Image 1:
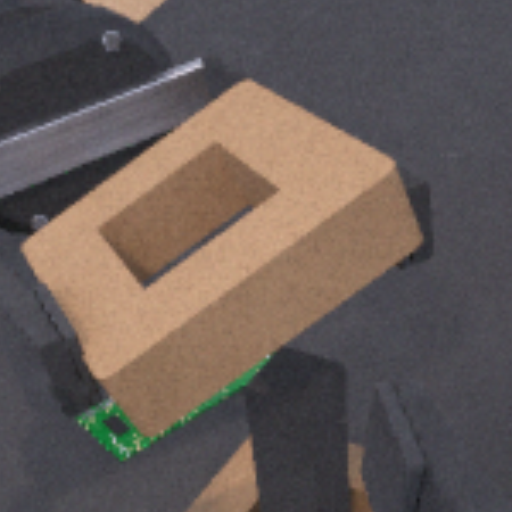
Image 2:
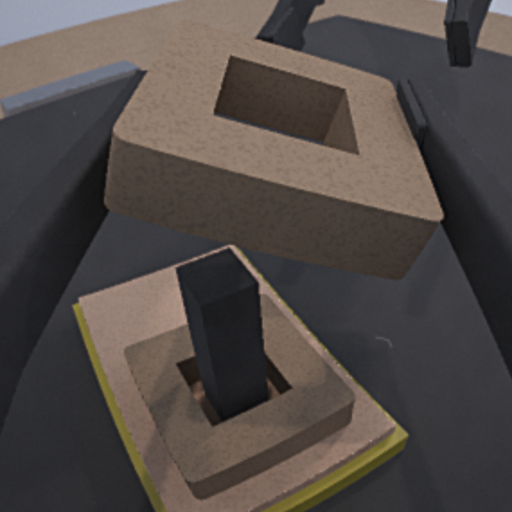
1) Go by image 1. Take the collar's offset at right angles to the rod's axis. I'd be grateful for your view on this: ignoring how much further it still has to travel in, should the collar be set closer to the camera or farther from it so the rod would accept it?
farther
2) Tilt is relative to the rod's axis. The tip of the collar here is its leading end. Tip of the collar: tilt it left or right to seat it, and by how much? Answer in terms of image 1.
Left by 19°
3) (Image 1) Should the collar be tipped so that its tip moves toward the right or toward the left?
Its tip should move toward the left.
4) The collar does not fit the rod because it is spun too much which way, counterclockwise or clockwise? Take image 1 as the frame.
clockwise
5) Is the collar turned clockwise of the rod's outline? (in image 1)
Yes.
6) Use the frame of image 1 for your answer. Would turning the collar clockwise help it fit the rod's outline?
No.
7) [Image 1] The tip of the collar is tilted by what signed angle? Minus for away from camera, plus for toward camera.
-4°
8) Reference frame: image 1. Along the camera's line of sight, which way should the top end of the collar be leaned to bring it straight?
Away from the camera
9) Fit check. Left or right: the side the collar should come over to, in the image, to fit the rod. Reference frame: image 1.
Right
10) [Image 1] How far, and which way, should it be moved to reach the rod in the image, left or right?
12.7 mm right
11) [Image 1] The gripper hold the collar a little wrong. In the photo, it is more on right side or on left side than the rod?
Left side
